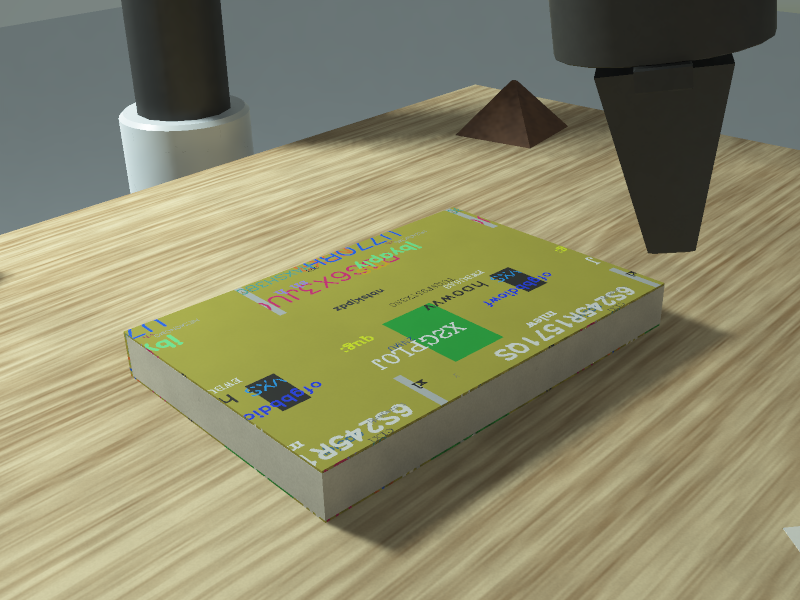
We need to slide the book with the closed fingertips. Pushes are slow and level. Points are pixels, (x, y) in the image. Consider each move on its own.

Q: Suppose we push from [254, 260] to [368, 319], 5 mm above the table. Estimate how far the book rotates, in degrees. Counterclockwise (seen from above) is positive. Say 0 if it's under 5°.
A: 0

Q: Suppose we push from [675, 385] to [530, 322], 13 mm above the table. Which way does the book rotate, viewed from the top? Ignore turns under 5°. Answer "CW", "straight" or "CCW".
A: CCW

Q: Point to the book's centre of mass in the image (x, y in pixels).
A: [404, 328]

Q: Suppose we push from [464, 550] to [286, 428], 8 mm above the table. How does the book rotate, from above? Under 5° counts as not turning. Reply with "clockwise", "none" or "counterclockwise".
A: clockwise

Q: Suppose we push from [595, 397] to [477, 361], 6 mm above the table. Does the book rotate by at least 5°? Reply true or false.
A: false

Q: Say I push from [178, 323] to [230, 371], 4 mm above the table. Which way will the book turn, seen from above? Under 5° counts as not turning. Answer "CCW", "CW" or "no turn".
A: CCW

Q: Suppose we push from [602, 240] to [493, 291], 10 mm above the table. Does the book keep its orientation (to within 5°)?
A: Yes.

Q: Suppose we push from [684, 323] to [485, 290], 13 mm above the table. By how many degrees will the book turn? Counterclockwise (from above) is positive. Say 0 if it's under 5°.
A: 29

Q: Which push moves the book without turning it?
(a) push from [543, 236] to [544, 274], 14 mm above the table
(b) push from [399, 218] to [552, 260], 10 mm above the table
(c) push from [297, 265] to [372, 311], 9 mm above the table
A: (c)

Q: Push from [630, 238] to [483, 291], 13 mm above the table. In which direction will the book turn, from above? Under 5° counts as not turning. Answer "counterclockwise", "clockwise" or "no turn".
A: no turn

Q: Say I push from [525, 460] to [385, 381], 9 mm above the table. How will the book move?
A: It slides, and turns clockwise by about 20° (seen from above).

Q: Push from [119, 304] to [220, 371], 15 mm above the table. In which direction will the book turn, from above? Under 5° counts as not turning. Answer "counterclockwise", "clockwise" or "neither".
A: counterclockwise

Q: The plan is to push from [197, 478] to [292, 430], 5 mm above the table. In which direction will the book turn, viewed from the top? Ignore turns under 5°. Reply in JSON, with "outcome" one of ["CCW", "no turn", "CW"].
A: {"outcome": "no turn"}
